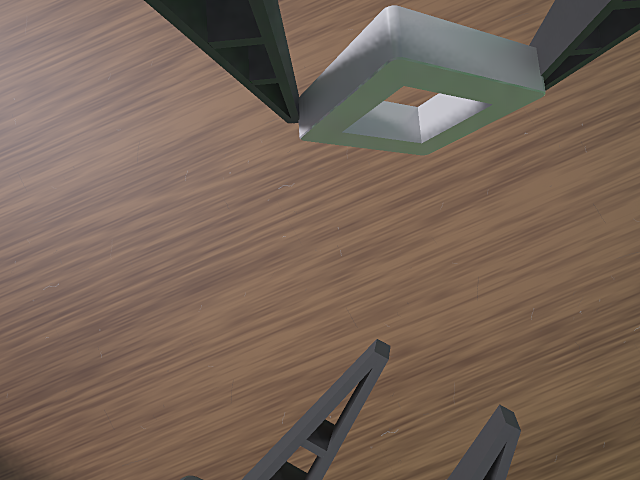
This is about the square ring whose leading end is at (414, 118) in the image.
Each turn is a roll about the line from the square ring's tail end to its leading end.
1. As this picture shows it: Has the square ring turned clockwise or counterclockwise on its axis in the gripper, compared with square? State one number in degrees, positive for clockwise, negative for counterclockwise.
31
